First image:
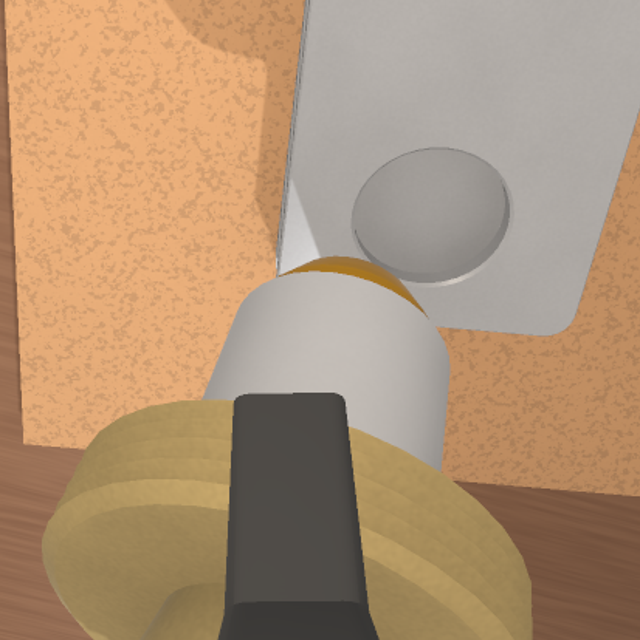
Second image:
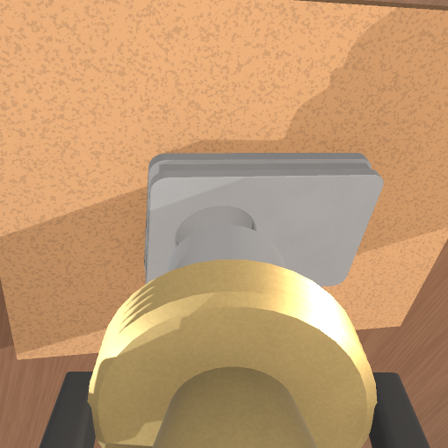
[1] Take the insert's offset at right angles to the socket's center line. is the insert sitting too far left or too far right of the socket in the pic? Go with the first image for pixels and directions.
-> too far left
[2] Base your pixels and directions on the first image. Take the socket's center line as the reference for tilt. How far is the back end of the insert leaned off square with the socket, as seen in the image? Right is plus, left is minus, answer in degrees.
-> -16°
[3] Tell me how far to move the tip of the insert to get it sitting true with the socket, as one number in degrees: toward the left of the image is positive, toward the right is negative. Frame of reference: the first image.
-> 16°
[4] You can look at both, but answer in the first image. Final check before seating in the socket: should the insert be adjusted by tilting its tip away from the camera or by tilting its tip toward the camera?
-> It should be adjusted by tilting its tip 6° away from the camera.
